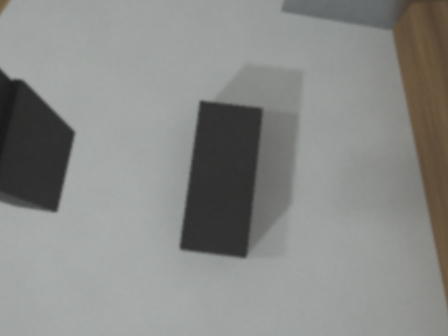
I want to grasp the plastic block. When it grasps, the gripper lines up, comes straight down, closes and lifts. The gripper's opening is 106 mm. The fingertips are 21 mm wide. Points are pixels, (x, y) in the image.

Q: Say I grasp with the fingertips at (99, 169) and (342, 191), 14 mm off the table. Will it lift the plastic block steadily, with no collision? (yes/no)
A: yes
